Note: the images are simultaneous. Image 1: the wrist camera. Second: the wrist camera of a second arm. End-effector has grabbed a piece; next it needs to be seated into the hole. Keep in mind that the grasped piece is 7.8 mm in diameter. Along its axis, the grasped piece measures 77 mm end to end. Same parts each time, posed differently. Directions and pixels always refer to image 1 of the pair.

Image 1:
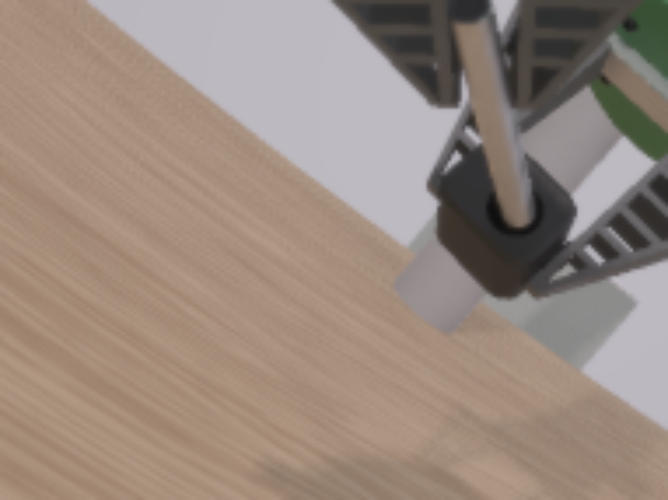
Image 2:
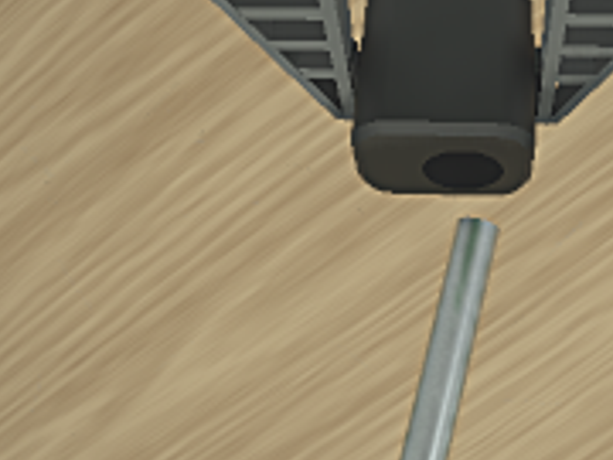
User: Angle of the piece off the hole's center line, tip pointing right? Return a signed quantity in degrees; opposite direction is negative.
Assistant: 13

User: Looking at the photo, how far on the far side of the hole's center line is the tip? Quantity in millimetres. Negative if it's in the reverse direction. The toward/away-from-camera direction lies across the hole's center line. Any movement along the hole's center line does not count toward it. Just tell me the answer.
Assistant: -4.2
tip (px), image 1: [518, 211]
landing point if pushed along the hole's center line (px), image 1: [514, 225]

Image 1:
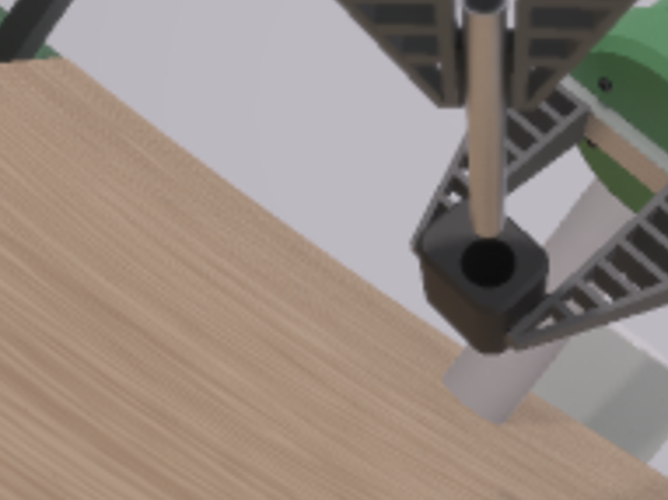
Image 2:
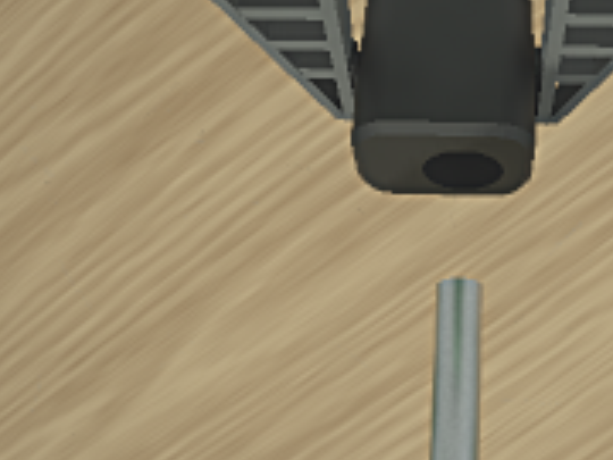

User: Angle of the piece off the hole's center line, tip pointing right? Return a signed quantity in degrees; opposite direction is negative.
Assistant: 0

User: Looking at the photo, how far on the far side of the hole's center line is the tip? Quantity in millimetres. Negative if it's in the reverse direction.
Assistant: 0.0
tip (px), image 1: [487, 222]
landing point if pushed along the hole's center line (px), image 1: [488, 262]

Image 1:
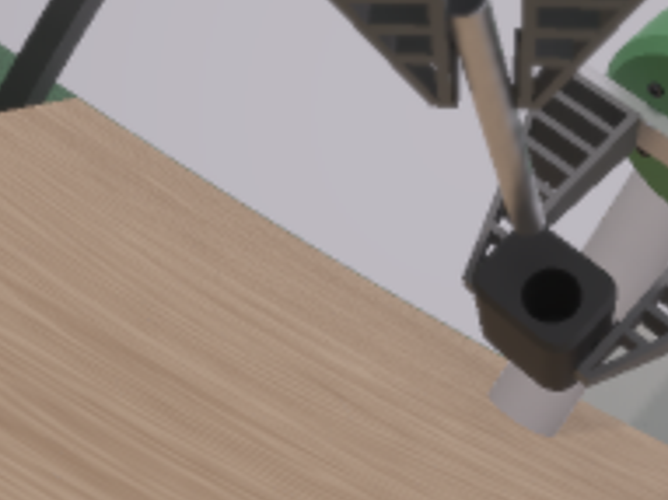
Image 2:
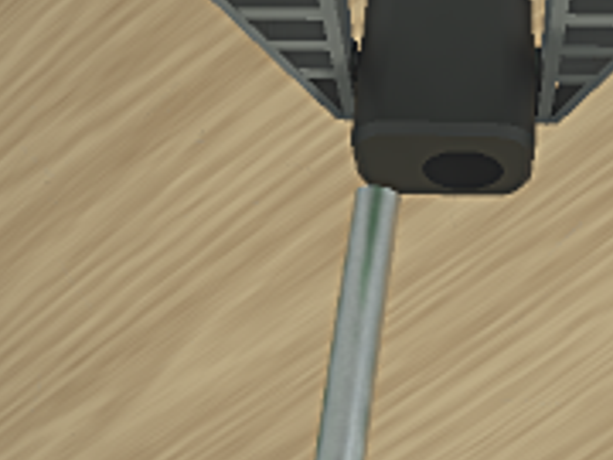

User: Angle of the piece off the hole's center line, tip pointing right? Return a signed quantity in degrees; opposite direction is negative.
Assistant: 6

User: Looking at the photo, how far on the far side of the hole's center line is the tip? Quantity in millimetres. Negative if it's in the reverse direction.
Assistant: 15.0
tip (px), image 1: [528, 221]
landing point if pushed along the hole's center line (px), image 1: [529, 239]

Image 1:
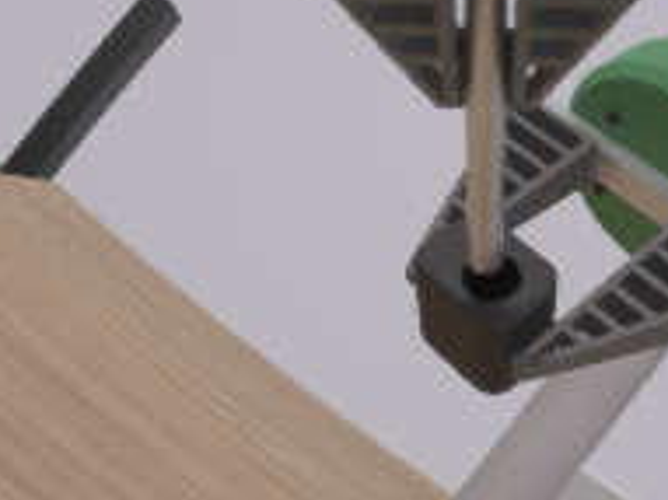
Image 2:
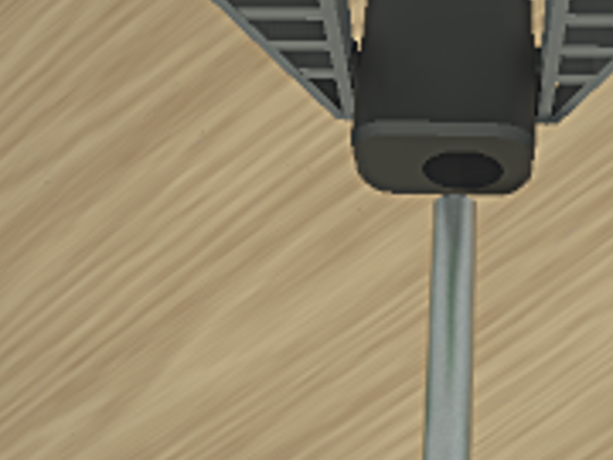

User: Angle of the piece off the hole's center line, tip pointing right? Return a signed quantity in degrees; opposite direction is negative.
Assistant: 0

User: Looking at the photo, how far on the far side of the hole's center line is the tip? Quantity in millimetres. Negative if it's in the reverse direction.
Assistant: 0.2
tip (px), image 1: [485, 259]
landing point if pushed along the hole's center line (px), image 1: [485, 276]

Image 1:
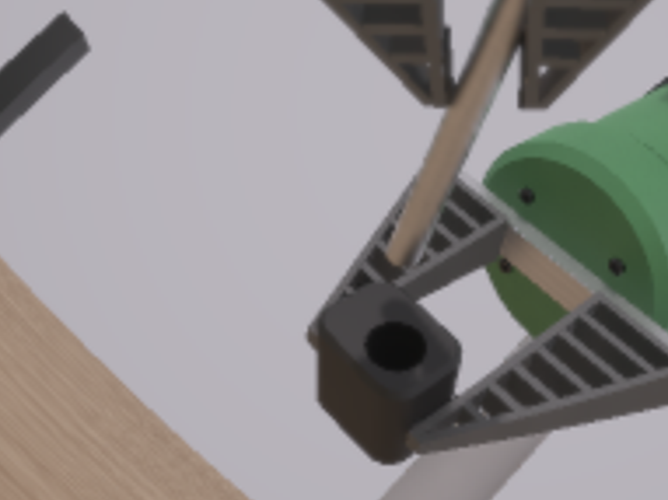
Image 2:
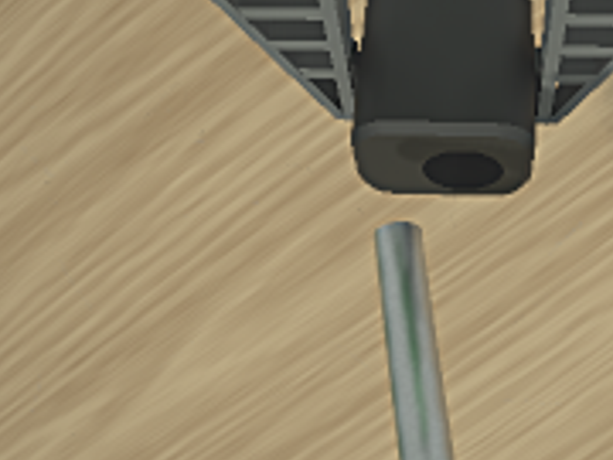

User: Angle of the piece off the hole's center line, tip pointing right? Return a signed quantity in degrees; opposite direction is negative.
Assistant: -11

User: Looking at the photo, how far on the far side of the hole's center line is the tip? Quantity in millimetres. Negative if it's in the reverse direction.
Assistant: 13.5
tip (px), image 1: [403, 254]
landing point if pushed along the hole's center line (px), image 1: [397, 300]
